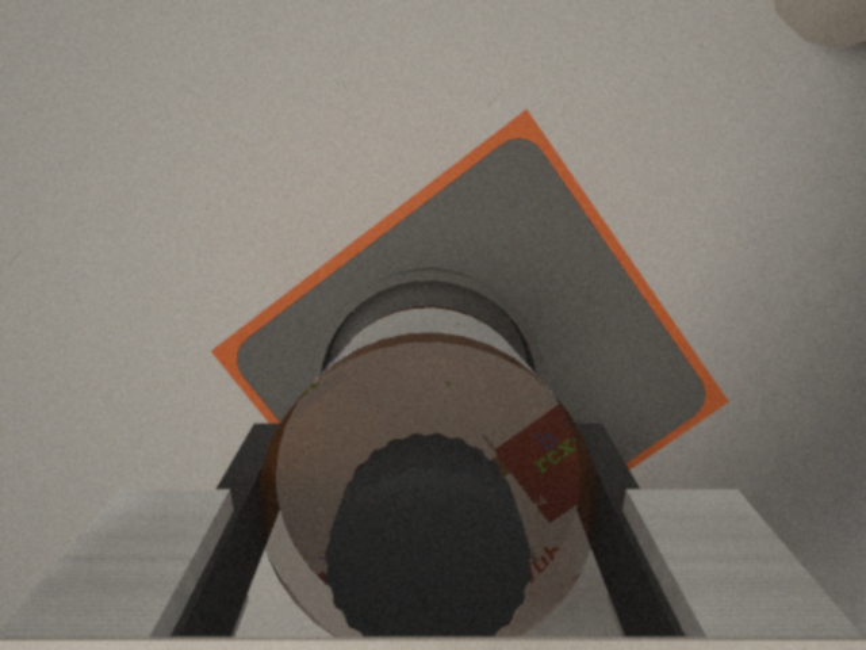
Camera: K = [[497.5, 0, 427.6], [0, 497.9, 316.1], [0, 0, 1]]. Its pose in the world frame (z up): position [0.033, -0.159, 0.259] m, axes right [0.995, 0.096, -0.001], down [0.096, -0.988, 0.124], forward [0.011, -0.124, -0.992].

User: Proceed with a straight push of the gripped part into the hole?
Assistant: Yes. It's lined up and straight, so guide it straight in.
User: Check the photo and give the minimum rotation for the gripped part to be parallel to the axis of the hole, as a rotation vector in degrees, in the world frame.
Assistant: [0, 0, 0]
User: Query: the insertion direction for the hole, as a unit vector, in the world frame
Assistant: [0.00, 0.00, -1.00]
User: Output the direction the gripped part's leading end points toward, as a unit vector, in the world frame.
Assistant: [0.00, 0.00, -1.00]
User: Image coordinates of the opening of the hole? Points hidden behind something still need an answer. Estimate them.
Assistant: (428, 389)
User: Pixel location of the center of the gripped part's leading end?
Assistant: (428, 404)
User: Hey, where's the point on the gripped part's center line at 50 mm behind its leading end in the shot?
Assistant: (428, 495)
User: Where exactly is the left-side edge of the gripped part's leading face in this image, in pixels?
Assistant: (336, 403)
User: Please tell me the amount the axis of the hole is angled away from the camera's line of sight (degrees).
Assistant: 15°
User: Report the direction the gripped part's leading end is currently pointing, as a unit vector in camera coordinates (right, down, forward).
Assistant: [0.00, -0.13, 0.99]
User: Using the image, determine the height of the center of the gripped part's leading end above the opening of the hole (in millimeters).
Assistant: 9.5 mm
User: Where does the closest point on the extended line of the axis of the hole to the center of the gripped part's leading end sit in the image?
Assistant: (428, 399)
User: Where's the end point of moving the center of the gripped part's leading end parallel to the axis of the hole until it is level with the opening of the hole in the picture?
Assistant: (428, 393)
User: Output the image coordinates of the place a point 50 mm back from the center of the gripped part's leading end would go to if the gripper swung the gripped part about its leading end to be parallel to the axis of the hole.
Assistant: (427, 494)
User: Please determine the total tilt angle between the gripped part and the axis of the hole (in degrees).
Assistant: 0°
